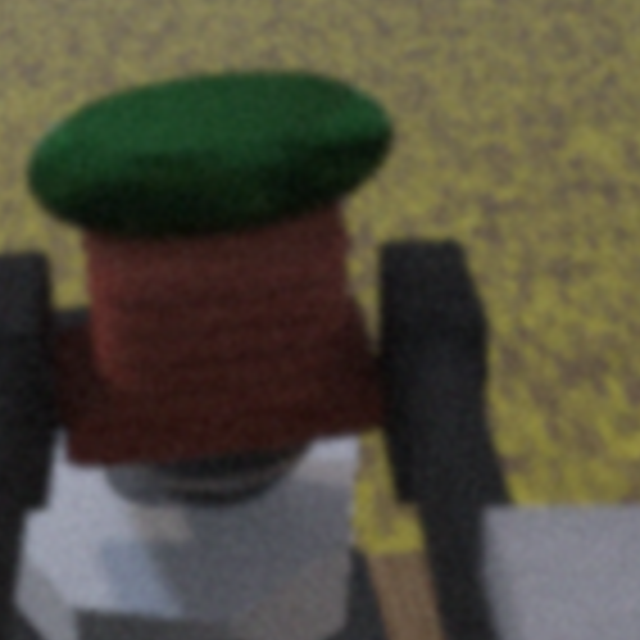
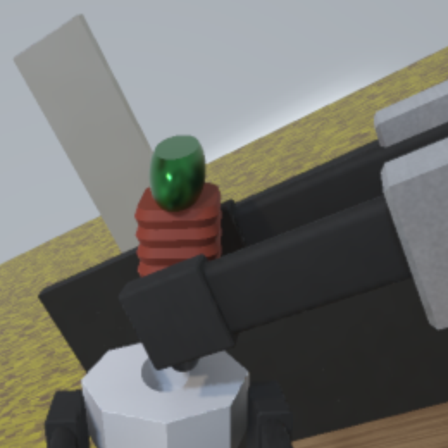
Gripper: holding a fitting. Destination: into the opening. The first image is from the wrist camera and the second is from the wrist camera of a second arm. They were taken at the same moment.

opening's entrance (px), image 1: (196, 459)
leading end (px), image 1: (219, 479)
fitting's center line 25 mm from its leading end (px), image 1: (214, 321)
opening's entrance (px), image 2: (165, 371)
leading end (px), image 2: (184, 359)
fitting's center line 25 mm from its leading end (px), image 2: (181, 264)
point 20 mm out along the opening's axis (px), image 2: (161, 297)
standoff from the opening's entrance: 2.2 mm
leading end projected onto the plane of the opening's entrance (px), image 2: (184, 367)
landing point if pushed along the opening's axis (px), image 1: (220, 491)
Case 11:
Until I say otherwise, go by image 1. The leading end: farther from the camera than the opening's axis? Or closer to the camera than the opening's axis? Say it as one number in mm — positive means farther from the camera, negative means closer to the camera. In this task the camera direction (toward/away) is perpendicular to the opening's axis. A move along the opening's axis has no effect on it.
-4.4
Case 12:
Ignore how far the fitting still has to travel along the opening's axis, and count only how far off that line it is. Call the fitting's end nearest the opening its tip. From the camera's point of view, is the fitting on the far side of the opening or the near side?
The near side
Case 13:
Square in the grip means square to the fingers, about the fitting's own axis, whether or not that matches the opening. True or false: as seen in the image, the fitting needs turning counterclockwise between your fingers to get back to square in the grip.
False
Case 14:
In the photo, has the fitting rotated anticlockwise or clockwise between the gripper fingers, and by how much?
It has rotated 7° anticlockwise between the fingers.
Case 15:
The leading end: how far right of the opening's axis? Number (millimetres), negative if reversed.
2.4
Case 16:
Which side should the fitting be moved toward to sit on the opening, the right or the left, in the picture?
left
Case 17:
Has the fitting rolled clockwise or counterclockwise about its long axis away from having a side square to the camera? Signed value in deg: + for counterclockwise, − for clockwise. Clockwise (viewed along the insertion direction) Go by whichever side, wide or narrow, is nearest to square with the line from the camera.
7
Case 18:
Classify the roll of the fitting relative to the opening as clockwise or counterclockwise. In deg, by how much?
7° clockwise
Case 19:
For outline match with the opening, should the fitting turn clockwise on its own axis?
no
